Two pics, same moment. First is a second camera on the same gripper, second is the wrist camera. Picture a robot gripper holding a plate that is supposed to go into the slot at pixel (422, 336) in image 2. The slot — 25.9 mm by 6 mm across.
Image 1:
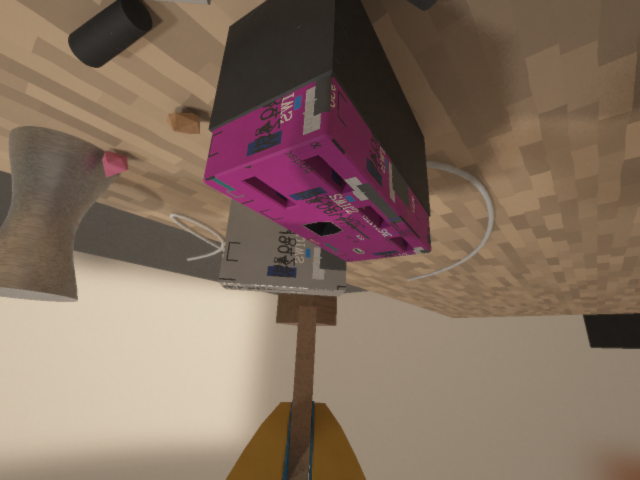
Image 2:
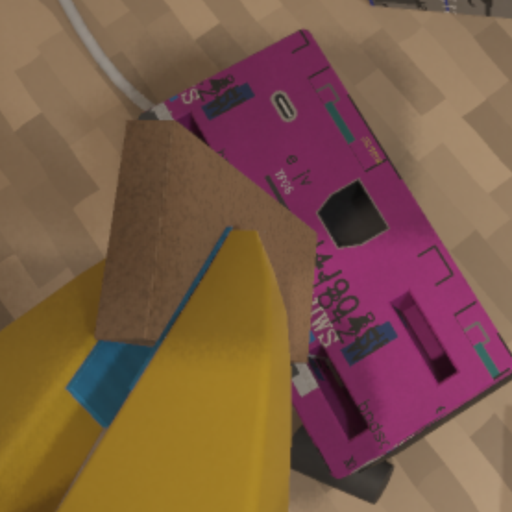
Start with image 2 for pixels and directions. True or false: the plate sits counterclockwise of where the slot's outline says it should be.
False.

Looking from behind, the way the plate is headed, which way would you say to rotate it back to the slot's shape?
Counterclockwise.

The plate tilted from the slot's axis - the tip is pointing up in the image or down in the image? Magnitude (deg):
0°

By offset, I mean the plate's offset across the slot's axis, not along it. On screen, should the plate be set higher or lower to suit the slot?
lower

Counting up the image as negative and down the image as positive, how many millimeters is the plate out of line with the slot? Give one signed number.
-3.4 mm

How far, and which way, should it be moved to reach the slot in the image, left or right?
16.9 mm right

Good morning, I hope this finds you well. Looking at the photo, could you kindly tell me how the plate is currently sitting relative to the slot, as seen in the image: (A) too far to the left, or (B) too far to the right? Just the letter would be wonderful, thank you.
A
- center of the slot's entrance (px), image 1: (272, 194)
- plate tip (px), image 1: (308, 311)
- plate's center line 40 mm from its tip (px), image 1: (301, 441)
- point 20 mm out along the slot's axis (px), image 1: (266, 242)
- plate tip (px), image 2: (298, 296)
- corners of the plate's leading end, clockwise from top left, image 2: (289, 233), (317, 233), (307, 362), (278, 362)
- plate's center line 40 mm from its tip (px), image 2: (178, 243)
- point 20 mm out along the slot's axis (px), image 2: (408, 328)
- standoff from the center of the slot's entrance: 43.8 mm
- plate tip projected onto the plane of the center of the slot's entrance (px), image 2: (359, 323)
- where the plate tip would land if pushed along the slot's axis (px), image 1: (315, 200)
